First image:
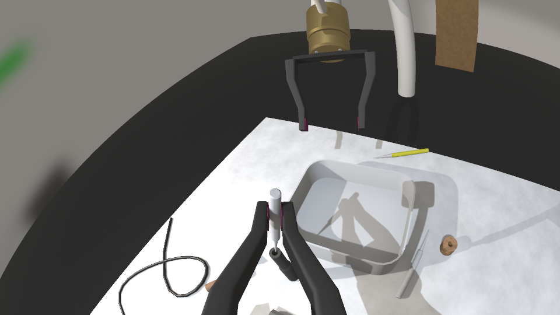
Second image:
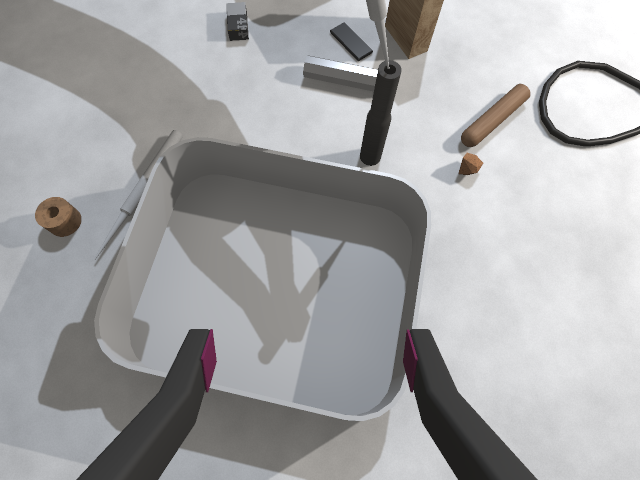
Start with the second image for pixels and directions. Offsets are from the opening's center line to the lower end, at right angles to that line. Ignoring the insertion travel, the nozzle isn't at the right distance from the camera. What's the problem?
It's too close to the camera.
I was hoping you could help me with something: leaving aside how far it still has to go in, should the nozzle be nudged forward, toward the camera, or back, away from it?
back
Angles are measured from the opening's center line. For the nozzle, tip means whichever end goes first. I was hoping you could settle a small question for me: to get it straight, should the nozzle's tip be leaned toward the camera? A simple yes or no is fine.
Yes
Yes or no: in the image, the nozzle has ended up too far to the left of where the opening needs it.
Yes
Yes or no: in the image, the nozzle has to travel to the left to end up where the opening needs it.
No
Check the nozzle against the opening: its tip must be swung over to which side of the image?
Left
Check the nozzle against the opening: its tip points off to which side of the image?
Right
